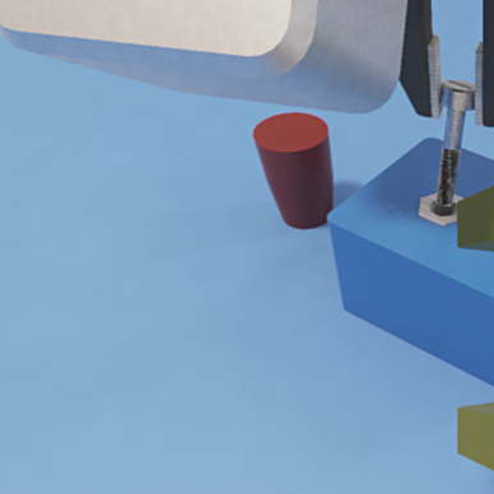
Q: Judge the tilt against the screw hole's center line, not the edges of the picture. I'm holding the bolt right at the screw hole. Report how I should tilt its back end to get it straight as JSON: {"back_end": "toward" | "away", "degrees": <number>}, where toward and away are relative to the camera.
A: {"back_end": "toward", "degrees": 11}
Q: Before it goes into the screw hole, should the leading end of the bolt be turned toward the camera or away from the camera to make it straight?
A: away
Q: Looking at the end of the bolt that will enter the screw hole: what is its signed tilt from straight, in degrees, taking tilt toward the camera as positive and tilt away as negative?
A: 11°
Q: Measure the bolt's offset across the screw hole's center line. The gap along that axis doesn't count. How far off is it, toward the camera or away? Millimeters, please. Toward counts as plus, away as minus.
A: -2 mm
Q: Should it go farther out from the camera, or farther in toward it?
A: Farther in toward the camera, 2 mm.
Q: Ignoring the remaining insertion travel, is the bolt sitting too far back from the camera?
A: Yes.
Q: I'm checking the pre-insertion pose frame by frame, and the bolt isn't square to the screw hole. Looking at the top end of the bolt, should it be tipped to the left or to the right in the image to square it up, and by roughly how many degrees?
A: To the left, about 7°
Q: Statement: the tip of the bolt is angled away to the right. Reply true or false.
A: false
